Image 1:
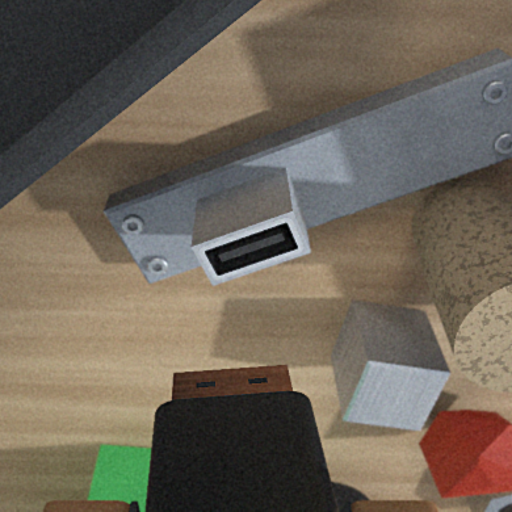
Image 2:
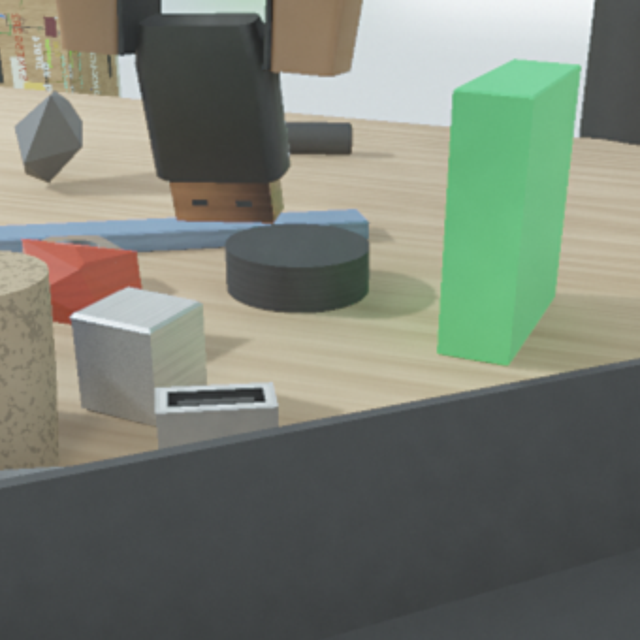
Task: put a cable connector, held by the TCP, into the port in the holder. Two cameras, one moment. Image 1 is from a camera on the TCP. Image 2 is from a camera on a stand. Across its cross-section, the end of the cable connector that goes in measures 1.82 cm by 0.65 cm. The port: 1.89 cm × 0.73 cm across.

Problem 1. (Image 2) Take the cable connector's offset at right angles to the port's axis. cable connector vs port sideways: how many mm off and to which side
4 mm, right

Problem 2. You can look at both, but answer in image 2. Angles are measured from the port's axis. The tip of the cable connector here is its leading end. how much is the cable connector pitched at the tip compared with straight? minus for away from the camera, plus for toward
-7.0°

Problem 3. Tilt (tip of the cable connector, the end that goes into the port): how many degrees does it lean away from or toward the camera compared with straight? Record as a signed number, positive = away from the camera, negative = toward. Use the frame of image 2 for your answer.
7.0°

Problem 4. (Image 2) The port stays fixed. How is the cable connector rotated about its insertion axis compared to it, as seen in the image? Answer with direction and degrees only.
clockwise 21.5 degrees

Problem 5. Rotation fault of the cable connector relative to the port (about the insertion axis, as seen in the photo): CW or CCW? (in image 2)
CW

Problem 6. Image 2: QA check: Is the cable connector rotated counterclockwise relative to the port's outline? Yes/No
No

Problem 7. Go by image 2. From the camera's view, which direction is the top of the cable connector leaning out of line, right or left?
Left

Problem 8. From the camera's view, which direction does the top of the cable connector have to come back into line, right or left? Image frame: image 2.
Right
